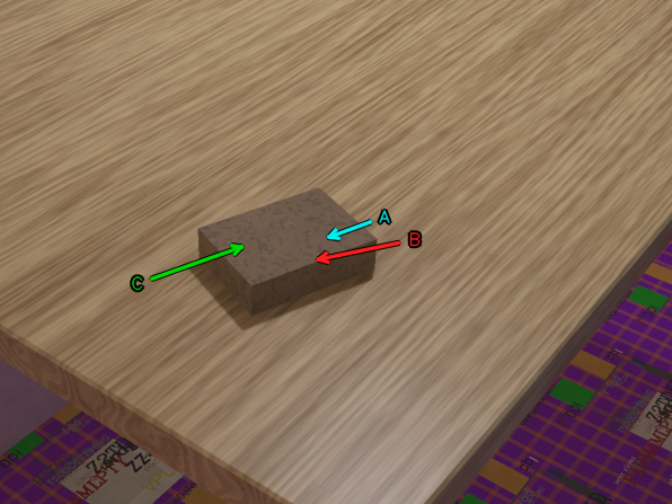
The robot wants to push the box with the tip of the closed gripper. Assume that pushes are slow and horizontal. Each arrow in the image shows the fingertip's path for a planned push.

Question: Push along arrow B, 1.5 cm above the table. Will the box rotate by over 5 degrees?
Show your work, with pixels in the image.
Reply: The push goes from (398, 242) to (318, 259).
In the image, it goes mostly left.
The center of mass is at (287, 248).
The push's line passes below the center of mass.
Pushing left, below the center of mass, turns it clockwise.
Answer: Yes.
